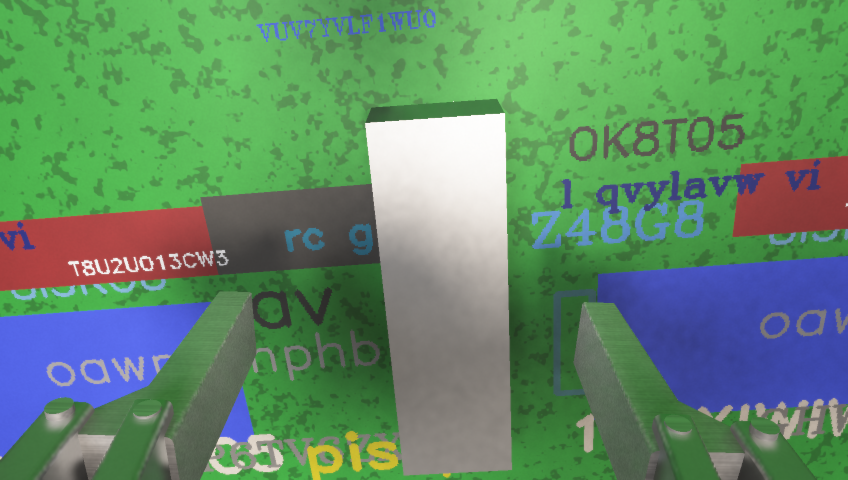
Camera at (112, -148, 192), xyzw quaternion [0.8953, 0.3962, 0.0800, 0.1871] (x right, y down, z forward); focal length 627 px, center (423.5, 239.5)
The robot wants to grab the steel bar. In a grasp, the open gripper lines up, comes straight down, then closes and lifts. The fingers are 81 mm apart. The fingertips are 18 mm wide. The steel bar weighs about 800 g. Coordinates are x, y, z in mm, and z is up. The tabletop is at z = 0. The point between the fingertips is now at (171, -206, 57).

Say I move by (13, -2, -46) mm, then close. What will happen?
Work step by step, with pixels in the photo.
Open fingertips: (315, 279) and (565, 286)
Their height above the table: 11 mm
Way in: clear.
The fingers overlap it by 10 mm from their tips.
Width at the pads: 40 mm
Once gripped, the pads press on it about 5° from head-on.
Weight: about 800 g
Center of mass: (446, 301), 7 mm horizontally from the middle of where it's gripped
The pads can hold that.
Answer: It's held firmly, and lifts cleanly.
